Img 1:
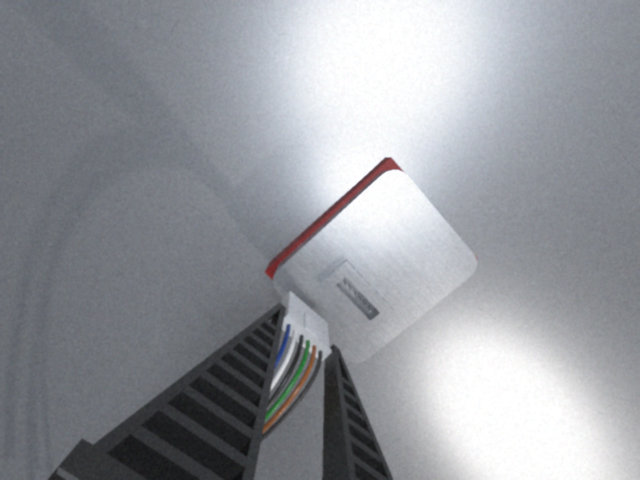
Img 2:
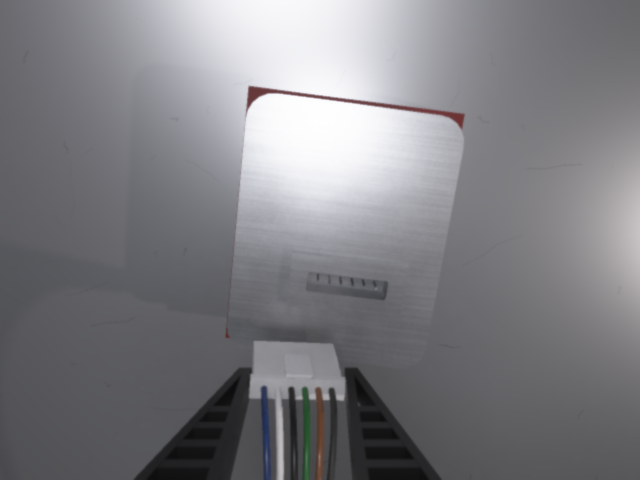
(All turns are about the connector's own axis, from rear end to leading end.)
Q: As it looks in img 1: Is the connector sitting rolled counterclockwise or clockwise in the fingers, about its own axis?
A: Clockwise
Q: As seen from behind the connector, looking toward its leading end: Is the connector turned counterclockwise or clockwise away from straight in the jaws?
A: Clockwise
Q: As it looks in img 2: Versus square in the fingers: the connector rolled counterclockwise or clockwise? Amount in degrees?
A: Clockwise, 6°
